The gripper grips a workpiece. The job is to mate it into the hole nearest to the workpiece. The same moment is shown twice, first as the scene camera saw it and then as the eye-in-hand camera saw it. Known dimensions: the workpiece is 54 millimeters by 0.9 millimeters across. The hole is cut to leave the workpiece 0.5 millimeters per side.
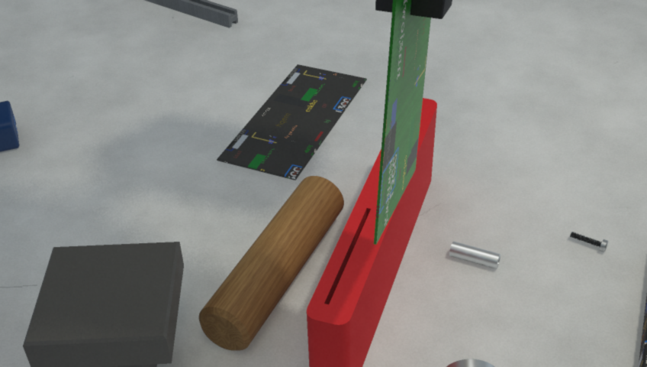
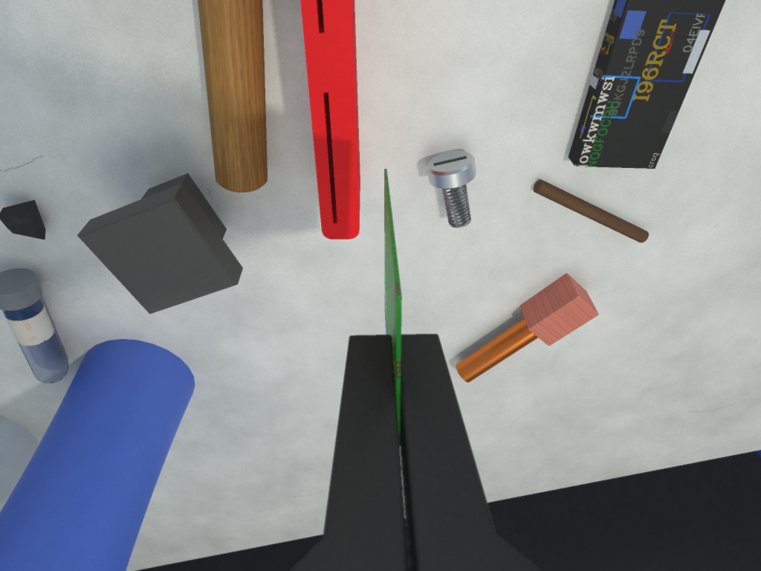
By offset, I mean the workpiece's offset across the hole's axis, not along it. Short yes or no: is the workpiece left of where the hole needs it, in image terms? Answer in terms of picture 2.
No

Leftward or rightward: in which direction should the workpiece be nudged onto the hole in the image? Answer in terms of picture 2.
Leftward

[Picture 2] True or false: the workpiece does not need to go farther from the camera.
True

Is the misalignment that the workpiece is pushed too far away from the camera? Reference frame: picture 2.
Yes

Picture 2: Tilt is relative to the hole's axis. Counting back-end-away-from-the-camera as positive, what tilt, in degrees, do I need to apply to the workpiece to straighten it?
11 degrees

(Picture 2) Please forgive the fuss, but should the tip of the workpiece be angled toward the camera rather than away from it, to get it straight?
Yes

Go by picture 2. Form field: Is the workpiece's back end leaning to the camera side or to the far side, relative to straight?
The back end leans 11° to the camera side.
